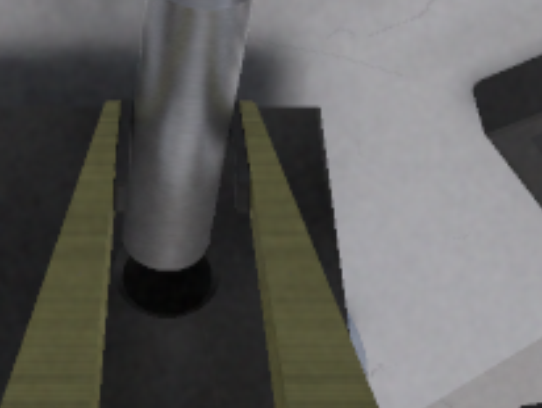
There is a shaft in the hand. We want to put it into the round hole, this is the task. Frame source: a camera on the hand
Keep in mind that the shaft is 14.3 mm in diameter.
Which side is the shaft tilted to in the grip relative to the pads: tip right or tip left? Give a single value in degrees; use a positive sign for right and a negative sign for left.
-5

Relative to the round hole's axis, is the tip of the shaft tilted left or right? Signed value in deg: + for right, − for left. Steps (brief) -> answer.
Tip at (164, 239)
30 mm back along its center line: (183, 110)
If it were straight, that would be at (164, 118)
The difference has a component of 19.0 px right
At about 6.89 px/mm, that's 19.0 / 6.89 = 2.8 mm
Its back end leans asin(2.8 / 30) = 5° that way, so its tip points left
So: -5

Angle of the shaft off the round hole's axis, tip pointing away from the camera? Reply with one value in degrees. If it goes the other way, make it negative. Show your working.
If it were straight, the shaft would be seen about 35° from end-on
It's seen about 39° from end-on
Its back end leans 39 - 35 = 4° away from the camera, so its tip points towards the camera
So: -4

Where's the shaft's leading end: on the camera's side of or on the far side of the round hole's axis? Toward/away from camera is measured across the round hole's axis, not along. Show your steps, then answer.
Tip at (164, 239), round hole at (167, 270)
Gap along the axis ≈ 5.6 mm
Pushed straight in, it lands at (164, 259)
Its miss has a component of 11.5 px away from the camera
Scale that way ≈ 5.14 px/mm
Offset = 11.5 / 5.14 = 2.2 mm
So: Far side
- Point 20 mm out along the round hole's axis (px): (167, 196)
